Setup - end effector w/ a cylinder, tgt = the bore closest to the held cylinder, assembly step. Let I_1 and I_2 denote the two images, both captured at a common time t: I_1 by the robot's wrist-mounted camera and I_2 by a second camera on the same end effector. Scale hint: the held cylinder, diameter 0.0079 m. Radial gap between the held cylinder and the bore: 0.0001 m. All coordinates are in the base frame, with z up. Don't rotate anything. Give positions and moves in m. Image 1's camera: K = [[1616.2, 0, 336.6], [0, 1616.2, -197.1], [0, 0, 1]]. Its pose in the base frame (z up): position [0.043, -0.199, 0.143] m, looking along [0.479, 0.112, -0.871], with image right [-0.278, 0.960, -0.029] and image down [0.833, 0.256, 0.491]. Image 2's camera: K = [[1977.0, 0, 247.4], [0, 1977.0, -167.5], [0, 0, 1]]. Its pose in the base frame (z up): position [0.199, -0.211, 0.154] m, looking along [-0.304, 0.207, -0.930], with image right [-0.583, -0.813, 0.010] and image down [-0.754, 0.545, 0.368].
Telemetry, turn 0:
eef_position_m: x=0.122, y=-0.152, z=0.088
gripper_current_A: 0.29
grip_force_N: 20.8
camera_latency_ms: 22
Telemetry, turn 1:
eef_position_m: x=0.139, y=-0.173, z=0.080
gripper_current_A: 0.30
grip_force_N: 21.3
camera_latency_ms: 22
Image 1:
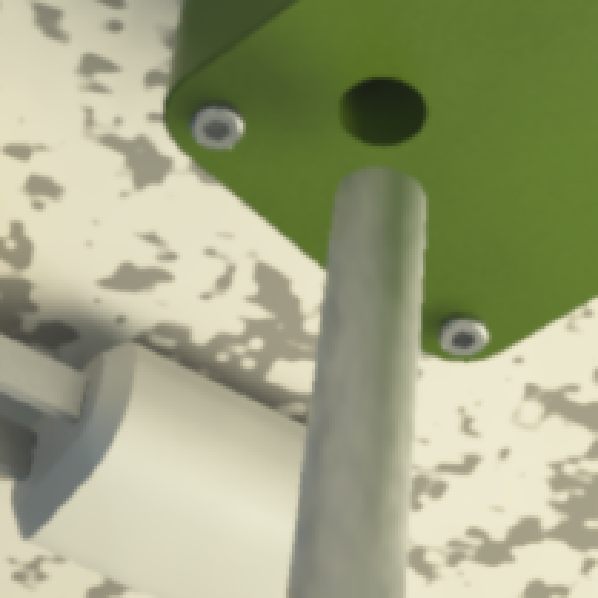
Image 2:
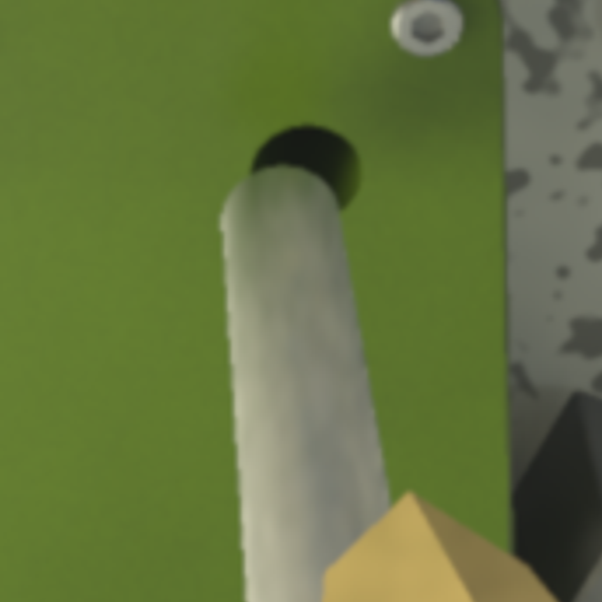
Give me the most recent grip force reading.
21.3 N
